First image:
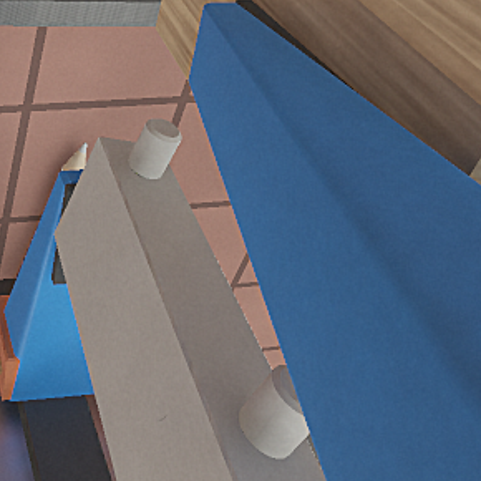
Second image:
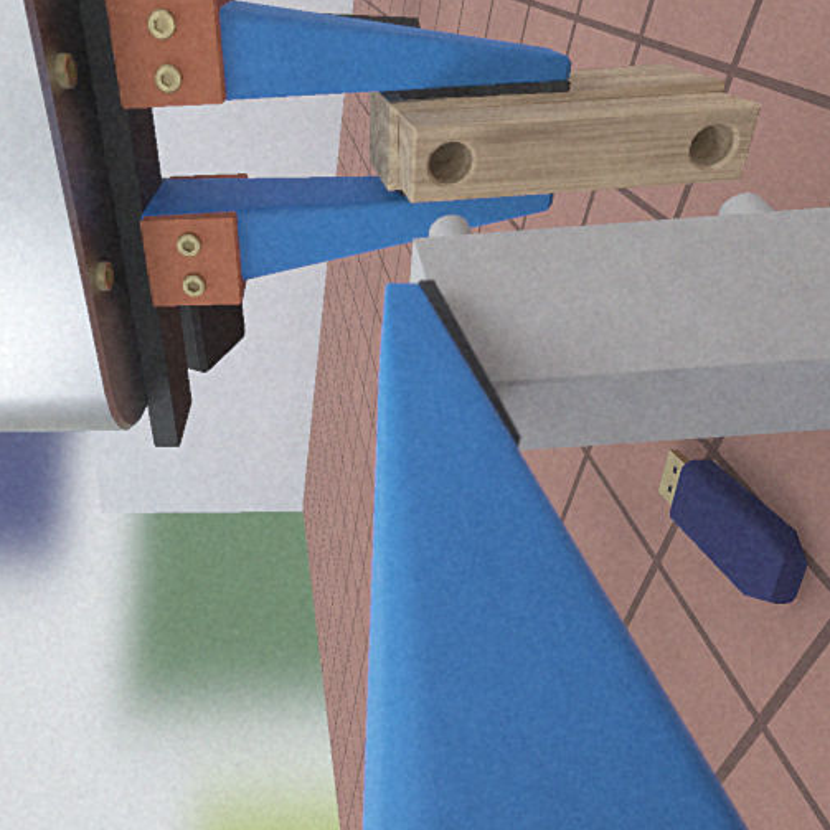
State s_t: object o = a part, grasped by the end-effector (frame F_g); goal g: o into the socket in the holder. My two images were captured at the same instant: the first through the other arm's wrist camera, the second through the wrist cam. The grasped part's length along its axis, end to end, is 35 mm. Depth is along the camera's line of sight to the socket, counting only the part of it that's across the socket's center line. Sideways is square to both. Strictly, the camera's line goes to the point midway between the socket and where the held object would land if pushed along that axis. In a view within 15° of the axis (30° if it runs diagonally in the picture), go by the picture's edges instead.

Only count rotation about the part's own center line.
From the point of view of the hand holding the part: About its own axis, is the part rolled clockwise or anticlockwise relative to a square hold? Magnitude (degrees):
Anticlockwise, 4 degrees
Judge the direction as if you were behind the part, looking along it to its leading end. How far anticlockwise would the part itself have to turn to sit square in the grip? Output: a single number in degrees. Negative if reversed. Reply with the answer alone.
-4
